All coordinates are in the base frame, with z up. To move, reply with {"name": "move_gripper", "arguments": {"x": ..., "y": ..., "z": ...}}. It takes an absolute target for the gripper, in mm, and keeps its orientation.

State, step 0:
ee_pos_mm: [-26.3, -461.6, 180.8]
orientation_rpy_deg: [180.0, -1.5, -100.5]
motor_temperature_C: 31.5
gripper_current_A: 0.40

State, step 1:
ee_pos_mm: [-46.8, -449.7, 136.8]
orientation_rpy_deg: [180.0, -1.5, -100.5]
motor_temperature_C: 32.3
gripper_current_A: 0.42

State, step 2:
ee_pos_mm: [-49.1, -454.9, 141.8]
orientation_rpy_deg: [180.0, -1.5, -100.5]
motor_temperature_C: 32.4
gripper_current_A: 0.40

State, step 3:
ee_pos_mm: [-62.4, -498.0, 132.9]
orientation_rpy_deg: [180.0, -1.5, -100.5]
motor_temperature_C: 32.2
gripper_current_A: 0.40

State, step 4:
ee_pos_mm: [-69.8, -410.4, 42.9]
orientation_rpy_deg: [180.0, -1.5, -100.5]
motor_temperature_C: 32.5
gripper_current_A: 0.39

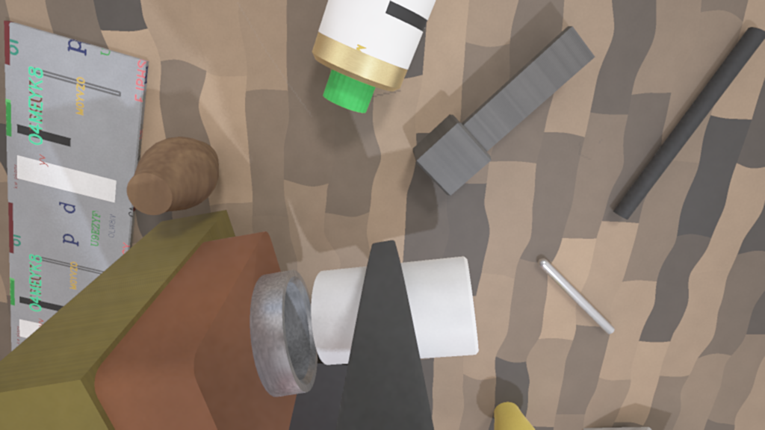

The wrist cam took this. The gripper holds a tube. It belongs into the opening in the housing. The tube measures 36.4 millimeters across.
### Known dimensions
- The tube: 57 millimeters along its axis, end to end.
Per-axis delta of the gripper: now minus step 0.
[-43.5, 51.2, -137.9]
